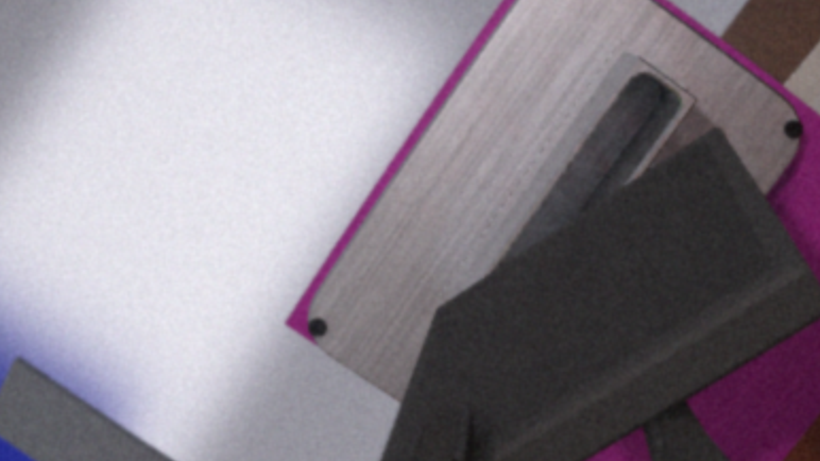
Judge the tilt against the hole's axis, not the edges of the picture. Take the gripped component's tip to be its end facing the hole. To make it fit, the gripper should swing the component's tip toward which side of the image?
Left
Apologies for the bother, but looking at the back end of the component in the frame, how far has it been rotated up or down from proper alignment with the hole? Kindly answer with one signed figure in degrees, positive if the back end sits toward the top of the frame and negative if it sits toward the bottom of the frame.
-4°
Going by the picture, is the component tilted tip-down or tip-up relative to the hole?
tip-up
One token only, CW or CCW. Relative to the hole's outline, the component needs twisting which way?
CCW
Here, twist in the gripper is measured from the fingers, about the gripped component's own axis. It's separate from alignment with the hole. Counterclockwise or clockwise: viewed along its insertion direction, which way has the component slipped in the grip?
It has slipped counterclockwise in the grip.
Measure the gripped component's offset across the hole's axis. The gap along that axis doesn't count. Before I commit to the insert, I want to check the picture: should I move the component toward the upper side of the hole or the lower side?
Move it toward the lower side in the picture.
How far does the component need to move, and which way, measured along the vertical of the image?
2.2 mm toward the bottom
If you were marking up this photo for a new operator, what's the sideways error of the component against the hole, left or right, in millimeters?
Right, 1.8 mm
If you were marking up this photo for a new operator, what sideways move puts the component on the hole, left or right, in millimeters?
Left, 1.8 mm
